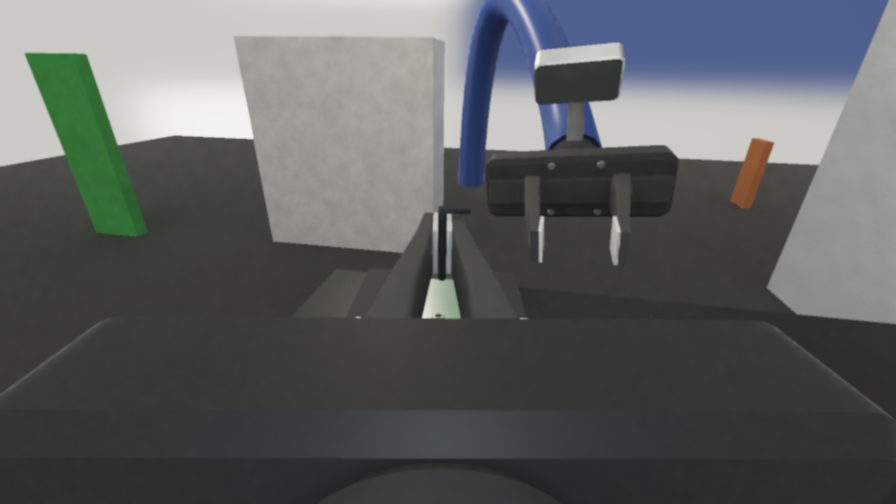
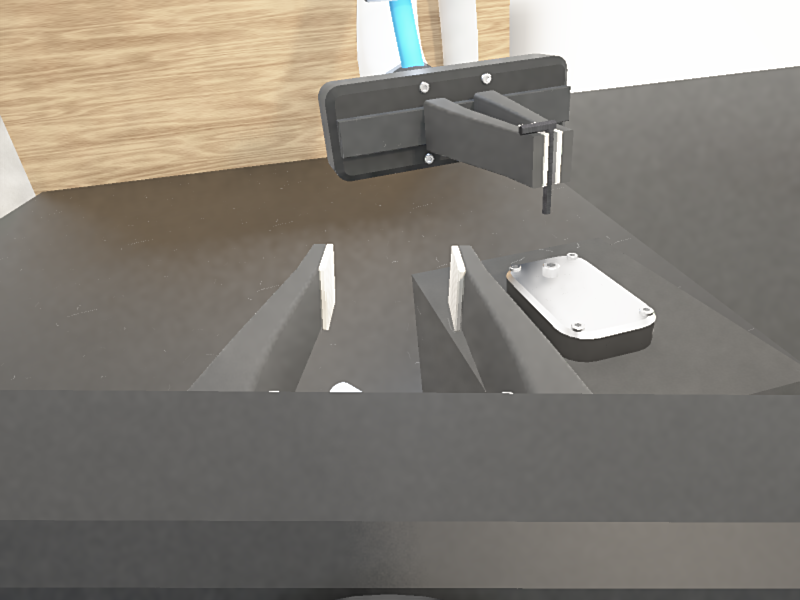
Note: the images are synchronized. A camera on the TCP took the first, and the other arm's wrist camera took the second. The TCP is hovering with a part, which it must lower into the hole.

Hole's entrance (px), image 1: (438, 315)
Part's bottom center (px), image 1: (441, 279)
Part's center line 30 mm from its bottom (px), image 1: (442, 219)
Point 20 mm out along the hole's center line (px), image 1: (438, 280)
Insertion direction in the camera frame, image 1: [-0.01, 0.90, 0.43]
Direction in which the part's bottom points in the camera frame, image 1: [-0.01, 0.90, 0.43]
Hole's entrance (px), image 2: (551, 264)
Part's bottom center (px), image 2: (546, 213)
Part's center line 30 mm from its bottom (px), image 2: (549, 137)
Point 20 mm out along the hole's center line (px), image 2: (553, 219)
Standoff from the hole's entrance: 22 mm
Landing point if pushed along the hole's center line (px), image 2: (544, 263)
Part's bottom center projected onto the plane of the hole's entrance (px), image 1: (441, 318)
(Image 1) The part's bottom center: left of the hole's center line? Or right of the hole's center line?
Right
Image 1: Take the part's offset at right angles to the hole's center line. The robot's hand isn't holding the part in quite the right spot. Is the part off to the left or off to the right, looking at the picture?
It's off to the right.
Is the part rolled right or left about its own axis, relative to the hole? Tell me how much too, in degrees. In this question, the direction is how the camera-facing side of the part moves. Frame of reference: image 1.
Can't tell exactly from this view: somewhere between 25° left and 15° right. A closer look or another angle would help.
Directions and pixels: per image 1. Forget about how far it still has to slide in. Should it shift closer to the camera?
No
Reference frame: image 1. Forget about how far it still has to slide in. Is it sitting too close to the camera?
Yes
